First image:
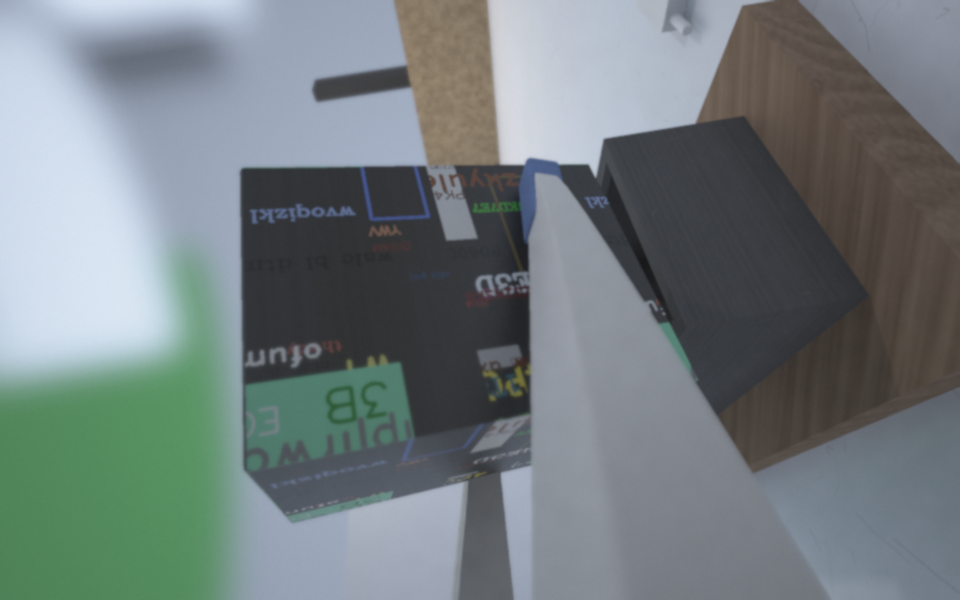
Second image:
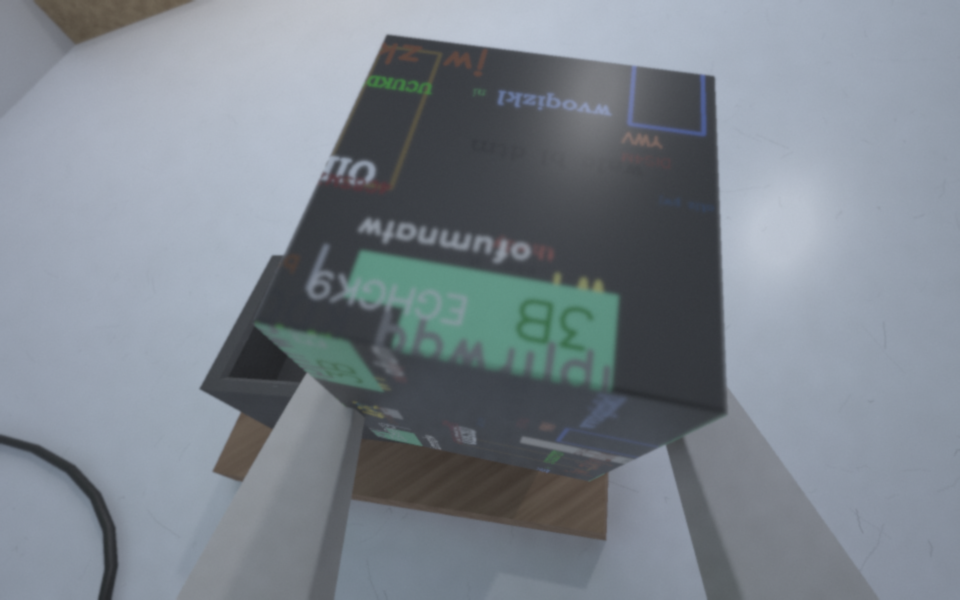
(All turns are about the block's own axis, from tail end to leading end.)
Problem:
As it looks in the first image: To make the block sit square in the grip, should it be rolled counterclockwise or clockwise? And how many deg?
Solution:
counterclockwise, 12°
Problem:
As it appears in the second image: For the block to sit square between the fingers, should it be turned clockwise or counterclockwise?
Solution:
counterclockwise
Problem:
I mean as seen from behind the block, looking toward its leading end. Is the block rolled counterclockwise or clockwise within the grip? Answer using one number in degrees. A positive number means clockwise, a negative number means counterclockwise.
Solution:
12
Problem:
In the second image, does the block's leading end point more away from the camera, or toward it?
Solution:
away
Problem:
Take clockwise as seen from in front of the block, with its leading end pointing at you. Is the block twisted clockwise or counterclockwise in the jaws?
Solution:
counterclockwise
